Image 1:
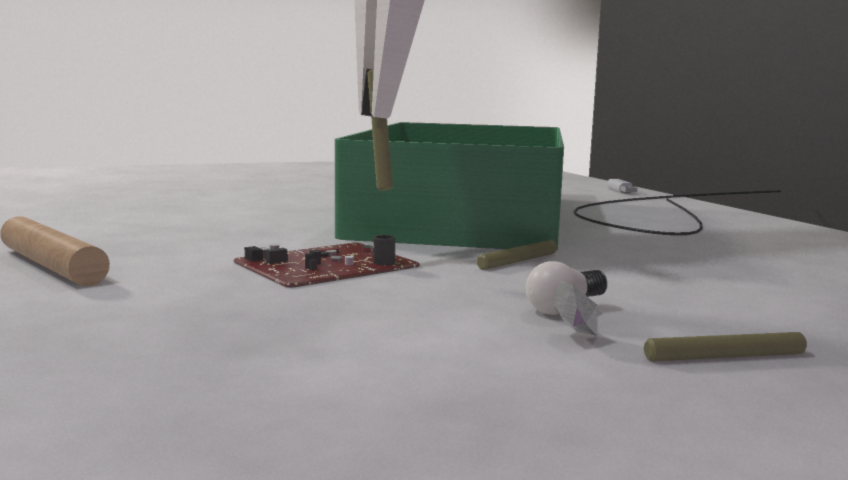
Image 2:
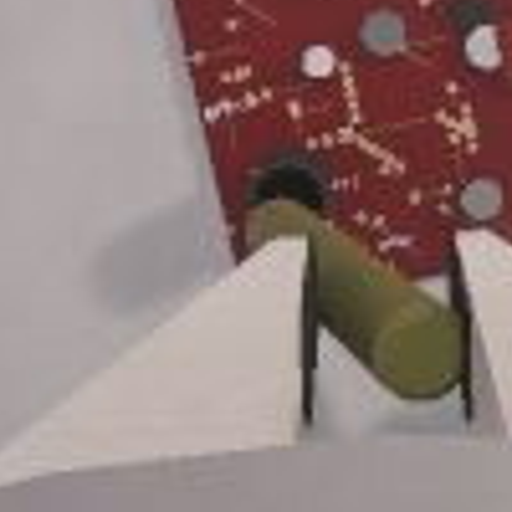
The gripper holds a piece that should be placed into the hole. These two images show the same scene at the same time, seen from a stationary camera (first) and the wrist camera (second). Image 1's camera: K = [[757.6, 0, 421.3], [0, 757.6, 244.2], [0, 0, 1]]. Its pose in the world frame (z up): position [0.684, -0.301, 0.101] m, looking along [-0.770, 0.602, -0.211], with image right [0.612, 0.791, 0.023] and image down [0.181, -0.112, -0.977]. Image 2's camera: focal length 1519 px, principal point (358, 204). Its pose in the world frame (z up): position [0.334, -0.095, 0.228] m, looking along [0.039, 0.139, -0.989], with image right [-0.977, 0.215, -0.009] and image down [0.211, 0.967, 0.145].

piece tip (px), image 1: (385, 189)
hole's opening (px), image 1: (384, 236)
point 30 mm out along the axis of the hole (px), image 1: (385, 182)
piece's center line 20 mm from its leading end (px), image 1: (382, 152)
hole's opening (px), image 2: (288, 201)
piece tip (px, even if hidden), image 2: (278, 231)
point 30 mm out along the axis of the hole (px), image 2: (275, 236)
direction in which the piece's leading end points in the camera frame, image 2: [-0.24, -0.14, 0.96]
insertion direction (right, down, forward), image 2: [0.01, -0.14, 0.99]
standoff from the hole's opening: 26 mm
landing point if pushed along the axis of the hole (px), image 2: (289, 201)
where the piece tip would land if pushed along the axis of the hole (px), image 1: (384, 236)

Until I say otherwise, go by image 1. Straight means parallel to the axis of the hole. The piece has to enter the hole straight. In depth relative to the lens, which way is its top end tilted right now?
Away from the lens

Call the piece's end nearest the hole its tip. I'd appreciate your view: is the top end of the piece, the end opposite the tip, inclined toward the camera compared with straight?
No

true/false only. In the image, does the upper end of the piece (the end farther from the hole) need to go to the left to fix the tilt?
false

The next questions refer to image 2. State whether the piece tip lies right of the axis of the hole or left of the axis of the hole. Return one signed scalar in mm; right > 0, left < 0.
0
